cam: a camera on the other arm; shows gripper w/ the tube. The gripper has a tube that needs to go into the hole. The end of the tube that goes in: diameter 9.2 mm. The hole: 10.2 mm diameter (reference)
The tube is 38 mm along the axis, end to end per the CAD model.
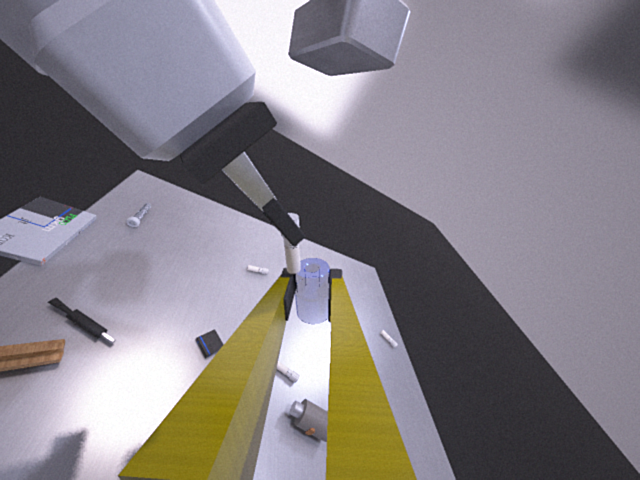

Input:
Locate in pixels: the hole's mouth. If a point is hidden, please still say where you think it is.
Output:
(311, 267)
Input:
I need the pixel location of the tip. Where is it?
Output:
(293, 269)
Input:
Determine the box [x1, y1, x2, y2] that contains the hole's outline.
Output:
[304, 263, 319, 271]
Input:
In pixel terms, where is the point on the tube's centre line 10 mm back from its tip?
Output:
(292, 257)
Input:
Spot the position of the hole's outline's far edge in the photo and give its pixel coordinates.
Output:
(311, 263)
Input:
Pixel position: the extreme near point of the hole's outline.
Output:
(312, 271)
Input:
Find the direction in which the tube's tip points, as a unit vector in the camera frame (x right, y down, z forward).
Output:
[0.03, 0.87, 0.49]
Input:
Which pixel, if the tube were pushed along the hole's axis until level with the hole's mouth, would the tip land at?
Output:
(294, 273)
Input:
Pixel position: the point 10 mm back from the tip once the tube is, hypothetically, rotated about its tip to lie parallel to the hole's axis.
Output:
(292, 257)
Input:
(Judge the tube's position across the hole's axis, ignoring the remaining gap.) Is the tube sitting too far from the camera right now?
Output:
No
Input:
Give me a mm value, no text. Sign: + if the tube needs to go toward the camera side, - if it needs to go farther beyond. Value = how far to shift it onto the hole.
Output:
-5.0
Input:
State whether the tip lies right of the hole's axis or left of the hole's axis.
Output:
left
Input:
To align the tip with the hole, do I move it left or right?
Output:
right
